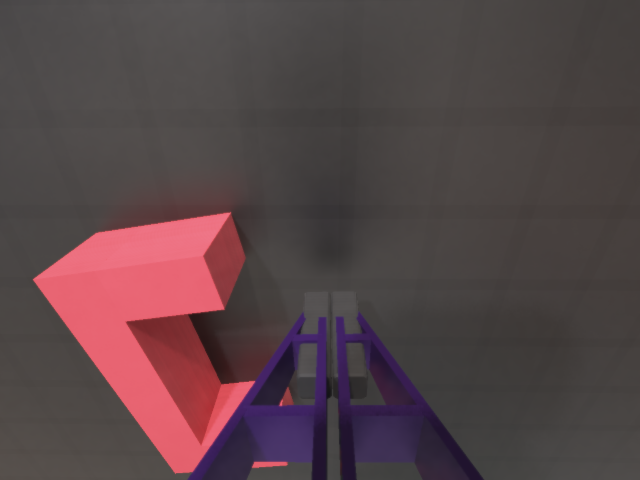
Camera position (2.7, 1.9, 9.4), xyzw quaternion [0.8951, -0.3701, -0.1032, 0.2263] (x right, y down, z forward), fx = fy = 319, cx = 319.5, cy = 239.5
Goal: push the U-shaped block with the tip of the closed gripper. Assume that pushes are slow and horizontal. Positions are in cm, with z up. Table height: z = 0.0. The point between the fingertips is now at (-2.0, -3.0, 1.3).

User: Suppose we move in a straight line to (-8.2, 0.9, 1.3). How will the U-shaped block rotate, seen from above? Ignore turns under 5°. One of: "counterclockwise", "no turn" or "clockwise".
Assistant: counterclockwise
